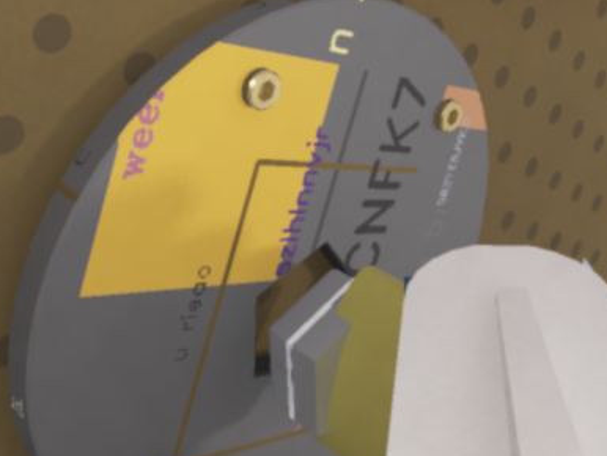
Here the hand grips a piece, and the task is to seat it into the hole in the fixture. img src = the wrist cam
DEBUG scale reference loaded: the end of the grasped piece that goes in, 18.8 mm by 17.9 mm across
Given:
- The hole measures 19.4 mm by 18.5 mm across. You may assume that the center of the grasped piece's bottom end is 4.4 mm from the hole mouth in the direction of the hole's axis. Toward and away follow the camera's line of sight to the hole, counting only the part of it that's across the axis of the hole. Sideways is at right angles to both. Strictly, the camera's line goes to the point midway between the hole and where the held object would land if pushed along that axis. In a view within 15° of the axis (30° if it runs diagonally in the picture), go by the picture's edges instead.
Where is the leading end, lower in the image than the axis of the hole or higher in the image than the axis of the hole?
lower

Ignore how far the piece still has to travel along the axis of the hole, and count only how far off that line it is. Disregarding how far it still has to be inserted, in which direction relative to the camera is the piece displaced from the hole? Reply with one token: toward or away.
toward

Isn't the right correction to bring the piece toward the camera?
No

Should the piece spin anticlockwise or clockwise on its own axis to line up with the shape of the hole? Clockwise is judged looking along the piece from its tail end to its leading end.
clockwise

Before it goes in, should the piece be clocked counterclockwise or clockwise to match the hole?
clockwise
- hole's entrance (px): (305, 313)
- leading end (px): (315, 335)
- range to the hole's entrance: 12.4 cm
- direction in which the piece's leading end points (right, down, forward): [-0.74, -0.30, 0.60]
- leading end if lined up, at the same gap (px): (327, 328)
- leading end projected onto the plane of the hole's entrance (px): (293, 320)
